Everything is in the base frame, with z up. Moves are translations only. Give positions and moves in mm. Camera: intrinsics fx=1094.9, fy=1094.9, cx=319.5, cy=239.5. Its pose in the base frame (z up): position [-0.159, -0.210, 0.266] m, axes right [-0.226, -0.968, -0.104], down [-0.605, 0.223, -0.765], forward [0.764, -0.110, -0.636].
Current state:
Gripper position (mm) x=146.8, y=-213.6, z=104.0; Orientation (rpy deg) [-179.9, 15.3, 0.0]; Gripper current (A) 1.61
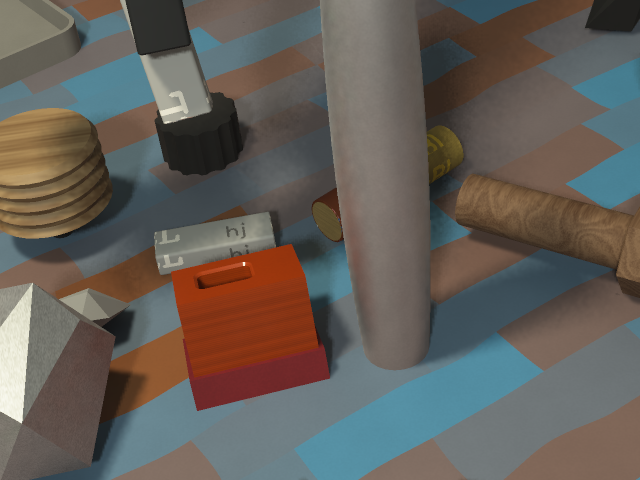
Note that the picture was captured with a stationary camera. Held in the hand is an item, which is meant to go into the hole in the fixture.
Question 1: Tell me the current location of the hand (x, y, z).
x=146.8, y=-213.6, z=104.0
